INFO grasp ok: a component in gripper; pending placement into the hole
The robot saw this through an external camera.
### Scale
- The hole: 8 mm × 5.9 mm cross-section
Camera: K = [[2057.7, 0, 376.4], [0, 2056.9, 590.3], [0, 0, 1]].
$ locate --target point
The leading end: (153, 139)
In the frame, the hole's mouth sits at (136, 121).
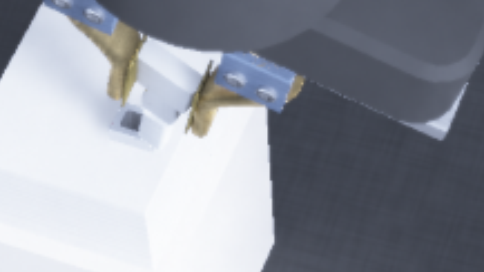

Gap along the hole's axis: 4 mm
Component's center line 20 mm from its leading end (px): (160, 109)

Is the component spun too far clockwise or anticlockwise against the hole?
clockwise

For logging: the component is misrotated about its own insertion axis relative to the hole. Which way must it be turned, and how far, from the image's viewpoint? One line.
counterclockwise 11.6 degrees

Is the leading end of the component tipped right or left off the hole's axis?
Left

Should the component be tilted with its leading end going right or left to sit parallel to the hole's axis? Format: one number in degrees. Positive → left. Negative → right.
-8.5
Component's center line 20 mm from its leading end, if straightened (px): (146, 92)
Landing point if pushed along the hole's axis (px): (154, 148)
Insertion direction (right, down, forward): [-0.01, 0.41, 0.91]

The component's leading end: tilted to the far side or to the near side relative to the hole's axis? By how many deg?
15.3 deg to the far side

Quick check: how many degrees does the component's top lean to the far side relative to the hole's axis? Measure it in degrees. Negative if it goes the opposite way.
-15.3

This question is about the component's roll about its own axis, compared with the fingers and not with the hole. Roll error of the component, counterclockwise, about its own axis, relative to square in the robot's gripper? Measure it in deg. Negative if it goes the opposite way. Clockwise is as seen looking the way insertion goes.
-11.6
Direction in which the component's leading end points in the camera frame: [-0.20, 0.18, 0.96]

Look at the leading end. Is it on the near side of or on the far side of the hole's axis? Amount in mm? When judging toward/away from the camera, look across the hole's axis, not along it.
10 mm to the near side
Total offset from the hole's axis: 10 mm
